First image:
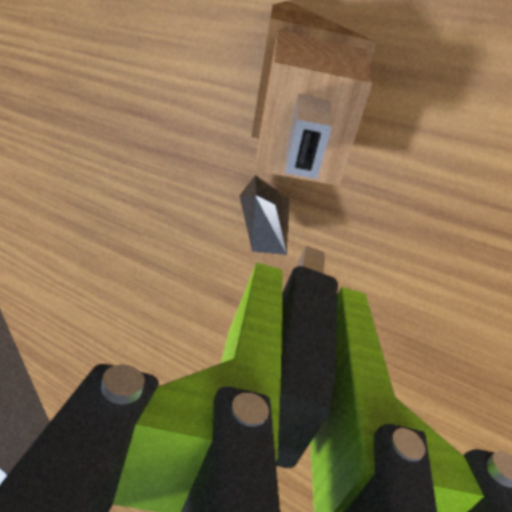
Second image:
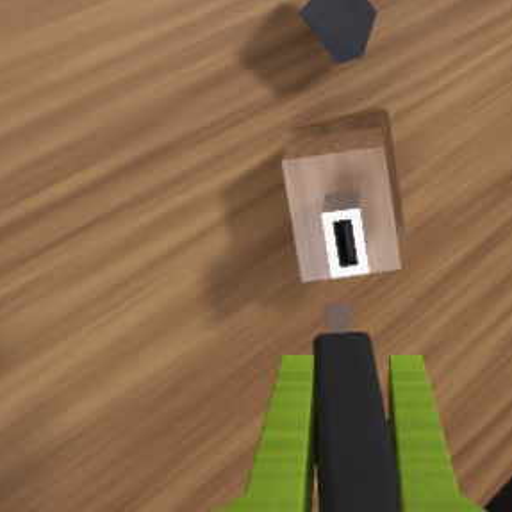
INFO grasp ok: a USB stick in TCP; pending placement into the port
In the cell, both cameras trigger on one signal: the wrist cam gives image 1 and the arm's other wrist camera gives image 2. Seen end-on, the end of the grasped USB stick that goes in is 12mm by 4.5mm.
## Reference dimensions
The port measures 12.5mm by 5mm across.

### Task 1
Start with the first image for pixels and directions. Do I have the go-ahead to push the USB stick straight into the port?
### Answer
Not yet. Tilt the USB stick's tail end 4 deg right and 9 deg farther from the camera, pivoting on its leading end. Roll it 8 deg counterclockwise, as seen from its tail end. Move the USB stick 2.1 mm closer to the camera. Then slide it straight in.
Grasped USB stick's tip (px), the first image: [305, 269]
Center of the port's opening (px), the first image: [307, 150]
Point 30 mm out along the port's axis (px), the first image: [307, 218]
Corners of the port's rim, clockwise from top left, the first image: [303, 128], [321, 132], [311, 171], [294, 168]
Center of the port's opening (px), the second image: [345, 243]
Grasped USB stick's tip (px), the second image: [335, 330]
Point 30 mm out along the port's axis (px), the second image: [341, 301]
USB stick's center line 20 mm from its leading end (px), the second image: [346, 415]
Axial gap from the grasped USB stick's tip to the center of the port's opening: 45.2 mm
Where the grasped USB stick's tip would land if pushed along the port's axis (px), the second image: [343, 235]
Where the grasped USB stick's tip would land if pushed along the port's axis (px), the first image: [306, 157]

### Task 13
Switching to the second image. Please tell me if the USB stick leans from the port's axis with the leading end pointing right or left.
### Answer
Left

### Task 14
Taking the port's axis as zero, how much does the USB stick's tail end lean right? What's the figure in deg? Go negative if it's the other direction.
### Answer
7

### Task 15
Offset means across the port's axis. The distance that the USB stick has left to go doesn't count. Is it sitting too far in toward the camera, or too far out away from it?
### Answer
Too far in toward the camera
